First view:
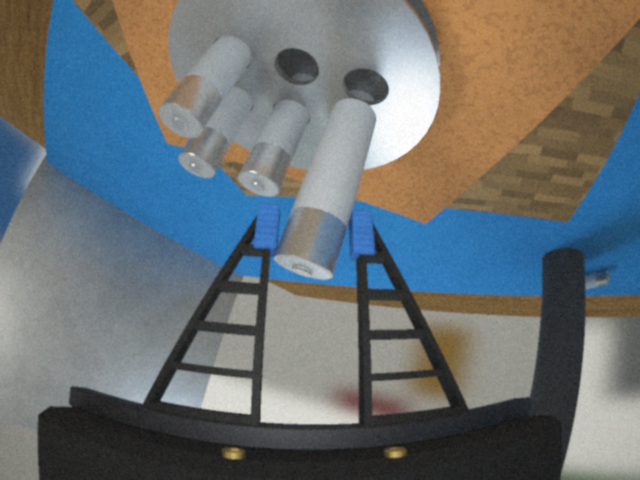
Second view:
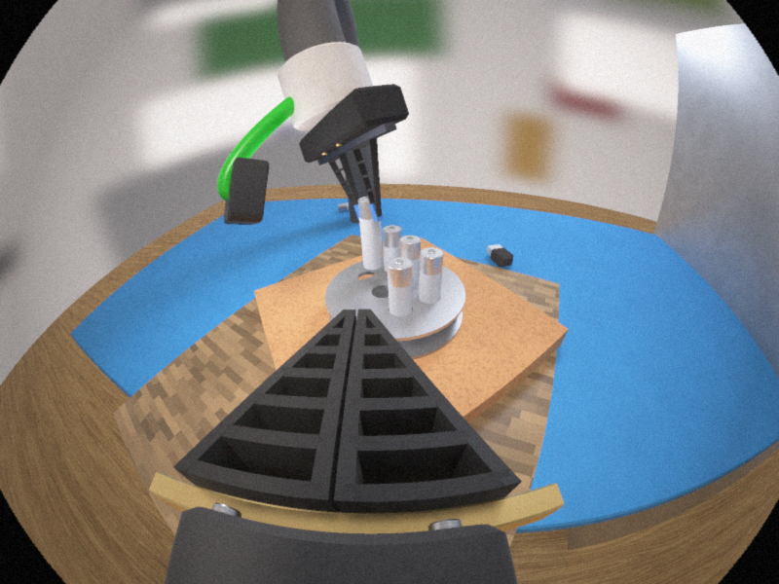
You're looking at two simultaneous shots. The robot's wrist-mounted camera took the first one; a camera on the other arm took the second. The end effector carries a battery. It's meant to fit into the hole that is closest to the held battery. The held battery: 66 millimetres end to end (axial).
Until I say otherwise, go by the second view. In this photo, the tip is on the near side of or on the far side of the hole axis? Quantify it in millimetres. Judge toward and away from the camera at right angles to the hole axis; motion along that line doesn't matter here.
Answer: 2.2 mm to the far side

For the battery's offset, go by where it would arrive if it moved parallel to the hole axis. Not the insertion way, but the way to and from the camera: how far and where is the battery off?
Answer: 2.2 mm too far from the camera

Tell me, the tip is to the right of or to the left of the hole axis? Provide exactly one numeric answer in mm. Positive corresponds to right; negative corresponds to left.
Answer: 6.6

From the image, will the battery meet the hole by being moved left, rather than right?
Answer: Yes
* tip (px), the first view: (354, 115)
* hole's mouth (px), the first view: (365, 87)
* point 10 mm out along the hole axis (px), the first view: (361, 102)
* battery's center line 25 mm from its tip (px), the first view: (338, 162)
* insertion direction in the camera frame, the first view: [0.27, -0.89, 0.36]
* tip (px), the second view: (373, 265)
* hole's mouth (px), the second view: (367, 276)
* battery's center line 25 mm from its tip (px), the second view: (371, 241)
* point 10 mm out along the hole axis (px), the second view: (366, 267)
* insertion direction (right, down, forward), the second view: [0.03, 0.83, 0.56]
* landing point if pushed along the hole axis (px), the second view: (373, 274)
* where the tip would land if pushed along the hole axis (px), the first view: (359, 98)
